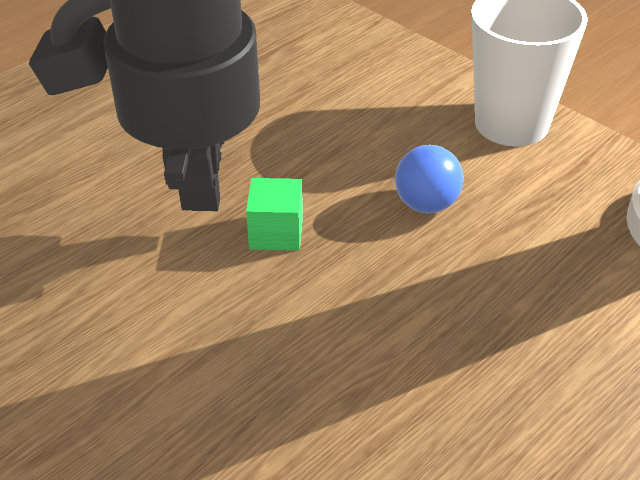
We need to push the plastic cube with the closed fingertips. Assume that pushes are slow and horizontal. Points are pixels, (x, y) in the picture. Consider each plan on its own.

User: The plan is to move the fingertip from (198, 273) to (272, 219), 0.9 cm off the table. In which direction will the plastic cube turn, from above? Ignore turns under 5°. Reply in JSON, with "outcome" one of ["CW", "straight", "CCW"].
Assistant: {"outcome": "CW"}

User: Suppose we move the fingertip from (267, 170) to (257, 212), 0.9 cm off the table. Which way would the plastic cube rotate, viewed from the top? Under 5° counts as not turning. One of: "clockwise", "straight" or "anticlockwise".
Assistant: anticlockwise

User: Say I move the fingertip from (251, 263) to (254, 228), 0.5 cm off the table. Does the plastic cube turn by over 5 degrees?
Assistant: Yes.

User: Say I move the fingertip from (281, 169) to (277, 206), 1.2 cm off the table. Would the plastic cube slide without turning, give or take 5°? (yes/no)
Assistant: yes

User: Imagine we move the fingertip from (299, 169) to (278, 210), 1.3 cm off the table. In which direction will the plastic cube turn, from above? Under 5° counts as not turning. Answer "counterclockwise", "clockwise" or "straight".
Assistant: straight

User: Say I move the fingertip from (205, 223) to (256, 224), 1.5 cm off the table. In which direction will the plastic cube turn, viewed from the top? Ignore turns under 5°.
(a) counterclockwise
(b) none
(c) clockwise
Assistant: a

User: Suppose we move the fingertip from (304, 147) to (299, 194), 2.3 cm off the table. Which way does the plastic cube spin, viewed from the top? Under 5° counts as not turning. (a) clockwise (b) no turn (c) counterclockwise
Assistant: a
